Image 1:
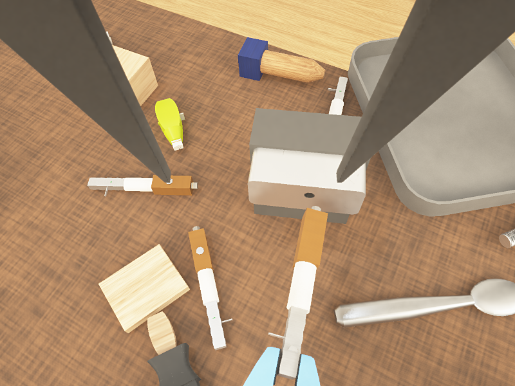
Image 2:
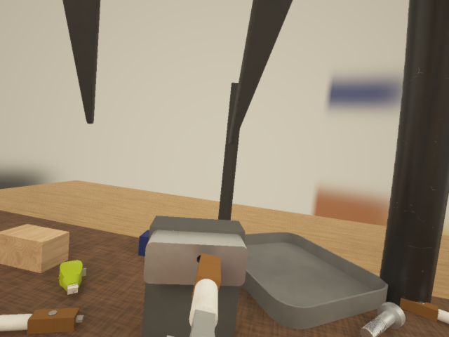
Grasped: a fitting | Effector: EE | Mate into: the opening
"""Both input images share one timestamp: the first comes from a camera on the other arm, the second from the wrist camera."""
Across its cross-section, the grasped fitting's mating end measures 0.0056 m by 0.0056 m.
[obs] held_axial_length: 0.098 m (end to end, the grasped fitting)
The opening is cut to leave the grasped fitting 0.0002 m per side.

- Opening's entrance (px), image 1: (309, 195)
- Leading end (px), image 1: (316, 208)
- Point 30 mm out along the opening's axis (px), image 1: (305, 238)
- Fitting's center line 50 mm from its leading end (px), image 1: (302, 283)
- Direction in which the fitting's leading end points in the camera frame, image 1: [0.23, -0.80, 0.55]
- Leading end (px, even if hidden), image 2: (208, 261)
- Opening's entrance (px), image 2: (201, 259)
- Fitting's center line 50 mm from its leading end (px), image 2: (205, 300)
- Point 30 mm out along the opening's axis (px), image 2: (202, 281)
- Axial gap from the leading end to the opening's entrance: 11 mm
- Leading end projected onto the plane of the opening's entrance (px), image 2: (208, 254)
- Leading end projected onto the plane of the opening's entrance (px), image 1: (317, 193)
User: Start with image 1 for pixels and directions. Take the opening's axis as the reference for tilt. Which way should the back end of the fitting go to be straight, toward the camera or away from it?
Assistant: Away from the camera, by 5°.
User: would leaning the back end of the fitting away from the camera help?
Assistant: yes
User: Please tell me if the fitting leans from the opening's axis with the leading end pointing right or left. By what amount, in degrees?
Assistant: Right, 5°
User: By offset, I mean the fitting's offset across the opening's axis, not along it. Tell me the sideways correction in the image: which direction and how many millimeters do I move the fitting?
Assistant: Left, 5 mm
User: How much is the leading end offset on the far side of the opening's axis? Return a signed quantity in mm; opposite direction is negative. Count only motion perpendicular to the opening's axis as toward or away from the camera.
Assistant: -4
